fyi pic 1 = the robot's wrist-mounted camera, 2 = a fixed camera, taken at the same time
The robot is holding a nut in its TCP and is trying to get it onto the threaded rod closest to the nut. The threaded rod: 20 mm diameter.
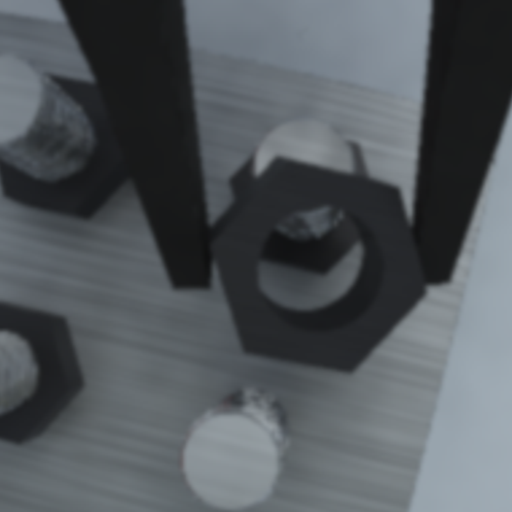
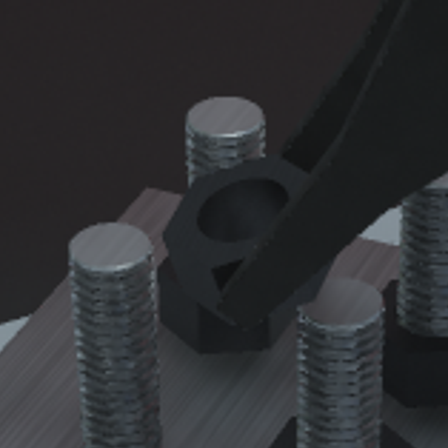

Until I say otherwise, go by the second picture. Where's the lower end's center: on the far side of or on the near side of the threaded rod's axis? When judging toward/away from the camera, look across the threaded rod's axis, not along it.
far side
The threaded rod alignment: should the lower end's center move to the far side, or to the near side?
near side
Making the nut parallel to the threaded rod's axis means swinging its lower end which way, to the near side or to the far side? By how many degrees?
7° to the near side
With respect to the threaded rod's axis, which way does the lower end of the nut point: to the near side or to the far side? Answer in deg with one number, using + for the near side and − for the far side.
-7
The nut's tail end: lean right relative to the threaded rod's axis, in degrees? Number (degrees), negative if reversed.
-15
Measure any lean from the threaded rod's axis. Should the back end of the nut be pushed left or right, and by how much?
Right, 15°
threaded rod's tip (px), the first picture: (303, 165)
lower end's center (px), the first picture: (305, 253)
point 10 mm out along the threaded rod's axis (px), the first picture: (303, 156)
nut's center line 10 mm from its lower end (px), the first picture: (314, 262)
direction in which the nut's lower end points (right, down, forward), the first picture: [-0.20, -0.28, 0.94]
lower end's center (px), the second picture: (263, 268)
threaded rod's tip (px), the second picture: (340, 301)
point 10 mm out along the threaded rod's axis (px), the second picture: (341, 262)
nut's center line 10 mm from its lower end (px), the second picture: (251, 234)
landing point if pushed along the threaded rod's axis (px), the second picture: (263, 295)
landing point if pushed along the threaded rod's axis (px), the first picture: (305, 256)
